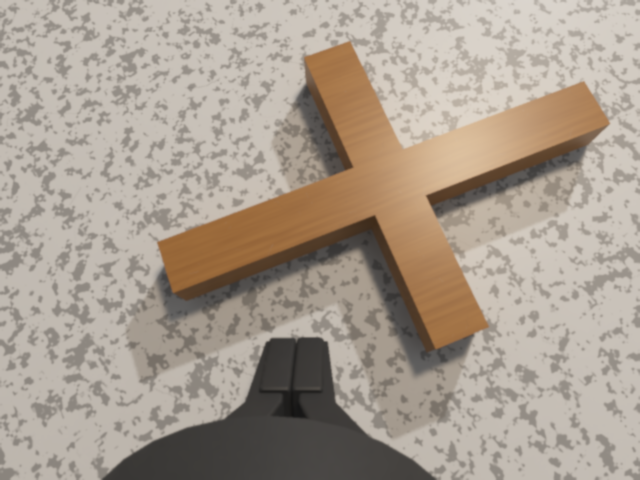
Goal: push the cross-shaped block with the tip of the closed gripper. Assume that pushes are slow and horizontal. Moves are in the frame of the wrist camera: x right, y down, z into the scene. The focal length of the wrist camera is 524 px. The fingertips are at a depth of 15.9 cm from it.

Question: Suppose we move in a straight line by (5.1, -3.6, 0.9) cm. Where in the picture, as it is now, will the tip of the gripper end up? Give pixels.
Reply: (457, 241)

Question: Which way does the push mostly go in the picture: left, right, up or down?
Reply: right

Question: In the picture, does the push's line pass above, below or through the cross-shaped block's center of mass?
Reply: Below it

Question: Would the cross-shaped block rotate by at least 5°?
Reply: Yes.

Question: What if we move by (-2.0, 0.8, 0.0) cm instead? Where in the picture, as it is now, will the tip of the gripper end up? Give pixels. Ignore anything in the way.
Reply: (231, 386)

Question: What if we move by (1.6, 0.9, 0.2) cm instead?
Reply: (350, 389)

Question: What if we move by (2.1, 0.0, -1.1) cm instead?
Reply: (371, 369)
